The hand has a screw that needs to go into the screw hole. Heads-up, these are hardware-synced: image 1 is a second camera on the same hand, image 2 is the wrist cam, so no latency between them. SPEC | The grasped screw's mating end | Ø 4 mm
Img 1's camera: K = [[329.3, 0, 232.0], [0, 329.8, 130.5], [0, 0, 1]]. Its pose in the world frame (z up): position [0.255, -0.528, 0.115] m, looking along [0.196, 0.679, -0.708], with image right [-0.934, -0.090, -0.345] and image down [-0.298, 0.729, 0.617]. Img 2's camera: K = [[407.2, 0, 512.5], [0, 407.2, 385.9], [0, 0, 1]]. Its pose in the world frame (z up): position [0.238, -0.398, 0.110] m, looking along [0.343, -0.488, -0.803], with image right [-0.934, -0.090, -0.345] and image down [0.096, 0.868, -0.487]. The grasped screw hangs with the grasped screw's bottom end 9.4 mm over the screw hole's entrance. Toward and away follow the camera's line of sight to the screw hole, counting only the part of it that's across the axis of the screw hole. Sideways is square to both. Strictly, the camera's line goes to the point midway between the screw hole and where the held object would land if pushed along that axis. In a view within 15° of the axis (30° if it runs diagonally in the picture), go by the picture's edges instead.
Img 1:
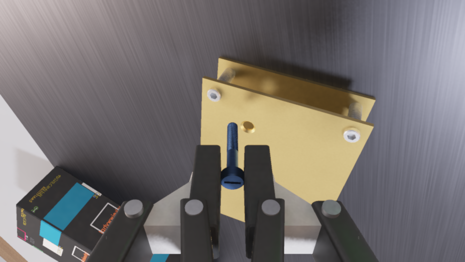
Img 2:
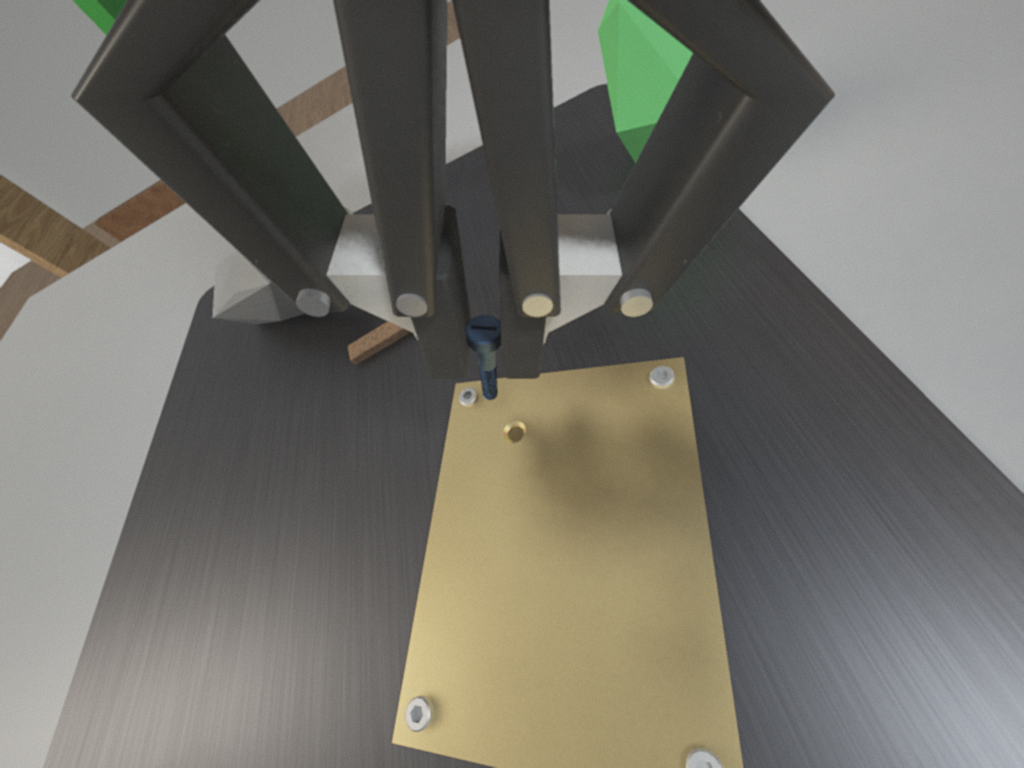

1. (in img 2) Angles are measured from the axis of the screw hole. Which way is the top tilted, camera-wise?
Toward the camera.

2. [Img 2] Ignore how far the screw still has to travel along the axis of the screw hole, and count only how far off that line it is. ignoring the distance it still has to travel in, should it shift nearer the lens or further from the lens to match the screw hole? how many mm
nearer the lens, 7.6 mm

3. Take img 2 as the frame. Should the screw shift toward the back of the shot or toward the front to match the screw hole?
Toward the front

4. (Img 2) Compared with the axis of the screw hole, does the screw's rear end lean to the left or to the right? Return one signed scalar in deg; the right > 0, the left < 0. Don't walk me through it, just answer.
+16

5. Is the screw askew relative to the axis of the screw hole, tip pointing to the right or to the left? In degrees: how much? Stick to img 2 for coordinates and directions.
16° left
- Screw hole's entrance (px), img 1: (247, 127)
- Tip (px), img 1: (232, 126)
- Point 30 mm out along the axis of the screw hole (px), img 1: (220, 181)
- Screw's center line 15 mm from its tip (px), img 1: (232, 155)
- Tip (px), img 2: (490, 394)
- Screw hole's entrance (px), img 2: (514, 432)
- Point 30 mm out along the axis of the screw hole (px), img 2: (464, 373)
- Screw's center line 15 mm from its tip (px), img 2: (487, 361)
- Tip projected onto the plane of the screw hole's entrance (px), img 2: (503, 410)
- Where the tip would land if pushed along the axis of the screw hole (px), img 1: (240, 111)
